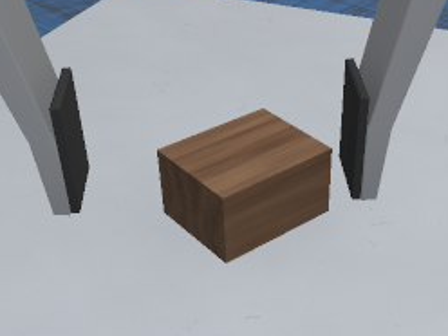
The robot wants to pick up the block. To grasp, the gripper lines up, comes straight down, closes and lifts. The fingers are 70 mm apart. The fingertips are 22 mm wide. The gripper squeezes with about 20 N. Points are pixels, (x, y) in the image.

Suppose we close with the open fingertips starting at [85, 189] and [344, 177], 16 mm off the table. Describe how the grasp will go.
It's held firmly, and lifts cleanly.
